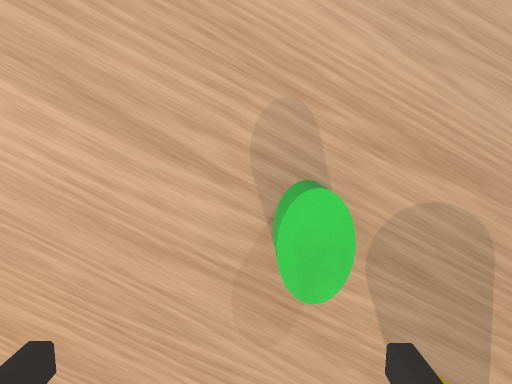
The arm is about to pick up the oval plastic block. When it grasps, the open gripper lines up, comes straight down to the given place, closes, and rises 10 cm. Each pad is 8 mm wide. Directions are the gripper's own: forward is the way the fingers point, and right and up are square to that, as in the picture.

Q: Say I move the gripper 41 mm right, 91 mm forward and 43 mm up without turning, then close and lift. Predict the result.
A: A finger catches its edge, and pushes it aside.

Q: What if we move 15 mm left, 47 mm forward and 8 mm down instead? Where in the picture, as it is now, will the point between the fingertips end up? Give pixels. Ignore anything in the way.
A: [199, 305]

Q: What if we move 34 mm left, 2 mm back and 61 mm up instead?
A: [90, 154]

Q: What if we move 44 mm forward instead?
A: [231, 292]

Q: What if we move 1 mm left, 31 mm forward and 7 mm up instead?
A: [225, 291]

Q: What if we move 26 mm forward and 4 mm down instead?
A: [228, 321]

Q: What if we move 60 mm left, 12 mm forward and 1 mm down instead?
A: [45, 338]
